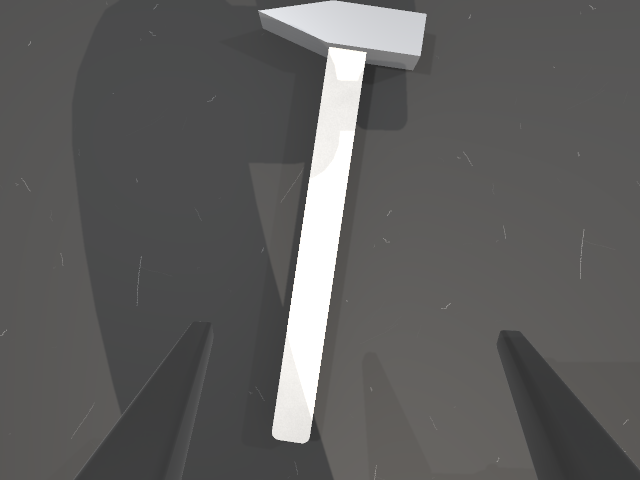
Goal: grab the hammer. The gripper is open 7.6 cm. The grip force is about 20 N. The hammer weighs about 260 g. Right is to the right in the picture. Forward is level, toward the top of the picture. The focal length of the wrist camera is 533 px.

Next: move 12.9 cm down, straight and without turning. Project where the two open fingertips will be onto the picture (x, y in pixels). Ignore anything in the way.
(264, 290) and (413, 295)

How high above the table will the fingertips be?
0.9 cm

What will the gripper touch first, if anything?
Nothing
